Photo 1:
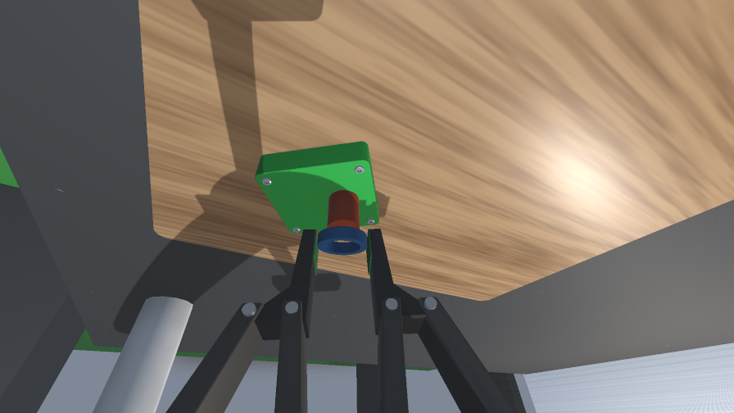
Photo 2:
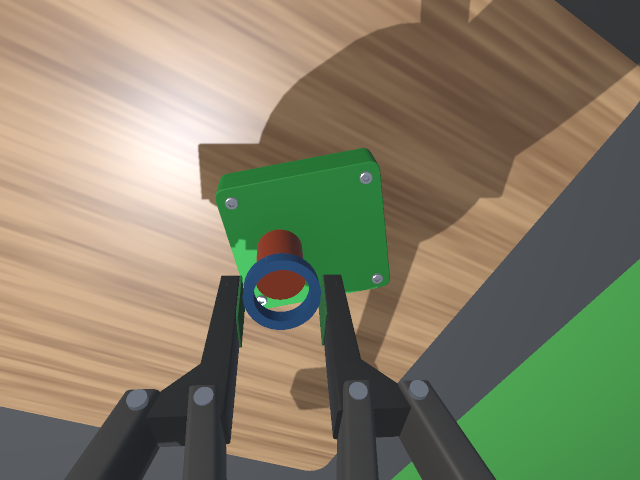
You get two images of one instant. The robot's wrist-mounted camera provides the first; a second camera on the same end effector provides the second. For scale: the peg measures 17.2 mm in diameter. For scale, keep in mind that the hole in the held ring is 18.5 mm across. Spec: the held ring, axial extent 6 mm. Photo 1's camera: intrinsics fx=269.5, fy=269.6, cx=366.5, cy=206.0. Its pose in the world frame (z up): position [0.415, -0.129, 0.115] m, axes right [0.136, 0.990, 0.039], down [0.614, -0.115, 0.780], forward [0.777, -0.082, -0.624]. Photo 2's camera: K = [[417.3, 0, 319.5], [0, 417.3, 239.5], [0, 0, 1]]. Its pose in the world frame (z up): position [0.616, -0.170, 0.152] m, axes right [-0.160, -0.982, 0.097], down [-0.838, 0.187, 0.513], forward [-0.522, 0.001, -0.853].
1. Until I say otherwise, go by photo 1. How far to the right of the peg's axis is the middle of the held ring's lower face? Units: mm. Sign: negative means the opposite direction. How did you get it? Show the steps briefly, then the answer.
Leading end at (342, 235), peg at (343, 229)
Gap along the axis ≈ 4.1 mm
Pushed straight on, it lands at (342, 229)
Its miss has a component of 0.5 px left
Scale that way ≈ 1.91 px/mm
Offset = 0.5 / 1.91 = 0.3 mm
Answer: -0.3
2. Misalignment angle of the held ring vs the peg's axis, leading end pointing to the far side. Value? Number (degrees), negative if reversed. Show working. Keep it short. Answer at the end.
If it were straight, the held ring would be seen about 58° from end-on
It's seen about 68° from end-on
Its tail end leans 68 - 58 = 10° to the far side, so its leading end points to the near side
Answer: -10
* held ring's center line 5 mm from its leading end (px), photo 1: (342, 245)
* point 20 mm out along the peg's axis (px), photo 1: (342, 264)
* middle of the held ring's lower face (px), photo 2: (281, 287)
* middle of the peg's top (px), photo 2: (280, 280)
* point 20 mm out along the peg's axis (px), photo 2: (281, 319)
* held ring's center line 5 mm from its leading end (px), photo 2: (282, 294)
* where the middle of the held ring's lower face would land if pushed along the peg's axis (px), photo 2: (281, 280)
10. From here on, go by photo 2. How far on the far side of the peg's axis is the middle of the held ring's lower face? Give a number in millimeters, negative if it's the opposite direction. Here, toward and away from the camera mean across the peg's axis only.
0.1
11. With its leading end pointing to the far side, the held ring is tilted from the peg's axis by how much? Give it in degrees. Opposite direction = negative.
10
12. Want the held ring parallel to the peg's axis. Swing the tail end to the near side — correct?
no
